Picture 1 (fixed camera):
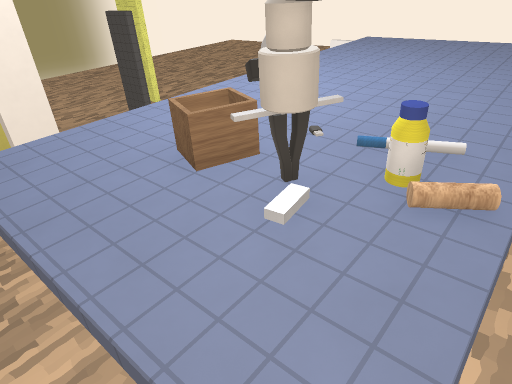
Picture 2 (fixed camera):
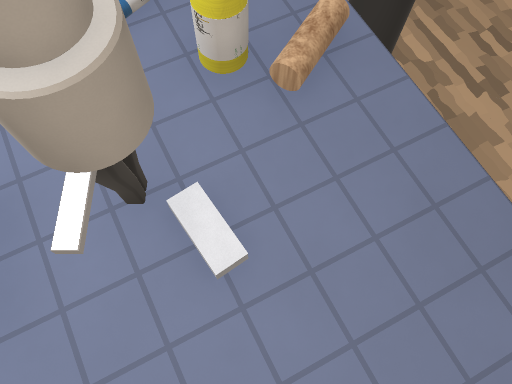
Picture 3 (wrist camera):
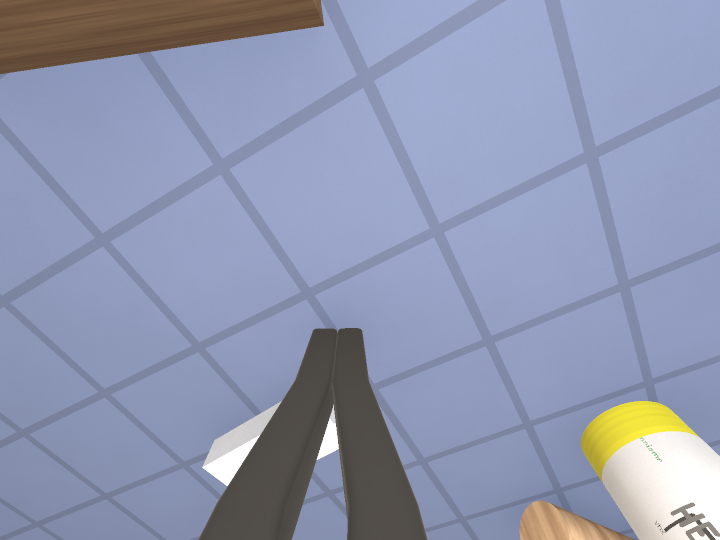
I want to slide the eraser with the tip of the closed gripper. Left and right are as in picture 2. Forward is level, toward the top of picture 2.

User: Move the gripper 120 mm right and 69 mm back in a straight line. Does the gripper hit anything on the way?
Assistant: Yes.
